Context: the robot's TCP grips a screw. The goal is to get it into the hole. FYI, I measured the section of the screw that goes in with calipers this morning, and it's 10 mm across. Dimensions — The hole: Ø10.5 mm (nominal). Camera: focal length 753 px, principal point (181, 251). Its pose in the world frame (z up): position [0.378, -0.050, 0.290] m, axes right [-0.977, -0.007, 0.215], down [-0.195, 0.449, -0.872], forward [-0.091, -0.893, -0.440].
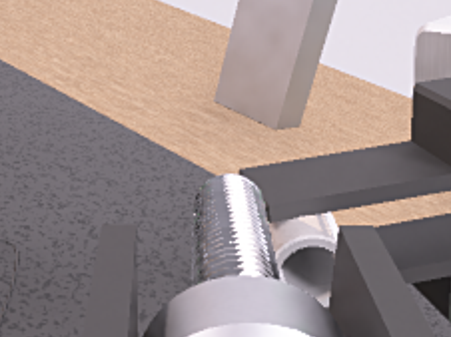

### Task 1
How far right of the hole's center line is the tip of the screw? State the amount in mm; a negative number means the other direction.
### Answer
-9.5
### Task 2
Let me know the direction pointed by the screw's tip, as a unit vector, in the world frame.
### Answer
[-0.03, -1.00, -0.05]
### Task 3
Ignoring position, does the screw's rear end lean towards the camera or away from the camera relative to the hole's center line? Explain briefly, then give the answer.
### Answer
Tip at (228, 205)
30 mm back along its center line: (236, 305)
If it were straight, that would be at (243, 314)
The difference has a component of 10.4 px towards the camera
At about 8.26 px/mm, that's 10.4 / 8.26 = 1.3 mm
Its rear end leans asin(1.3 / 30) = 2° that way, so its tip points away from the camera
Final answer: towards
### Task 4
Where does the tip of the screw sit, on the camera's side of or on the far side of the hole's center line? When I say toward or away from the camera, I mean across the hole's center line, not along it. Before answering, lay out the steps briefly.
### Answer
Tip at (228, 205), hole at (311, 275)
Gap along the axis ≈ 10.6 mm
Pushed straight in, it lands at (225, 179)
Its miss has a component of 113.6 px towards the camera
Scale that way ≈ 5.72 px/mm
Offset = 113.6 / 5.72 = 19.9 mm
Final answer: camera's side
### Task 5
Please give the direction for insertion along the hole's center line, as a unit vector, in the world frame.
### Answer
[0.00, -1.00, -0.02]
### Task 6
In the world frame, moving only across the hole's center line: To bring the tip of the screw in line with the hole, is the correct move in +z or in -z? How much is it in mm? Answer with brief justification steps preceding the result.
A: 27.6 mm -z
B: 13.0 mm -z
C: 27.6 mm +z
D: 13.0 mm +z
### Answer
Move right ≈ 9.5 mm, along [-0.88, -0.01, 0.47]
Move away from the camera ≈ 19.9 mm, along [-0.47, 0.01, -0.88]
z: 9.5 × 0.47 + 19.9 × -0.88 = -13.0 mm
Final answer: B
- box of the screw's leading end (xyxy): [194, 173, 262, 236]
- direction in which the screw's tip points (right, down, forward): [0.03, -0.40, 0.91]
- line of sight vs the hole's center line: 29 deg
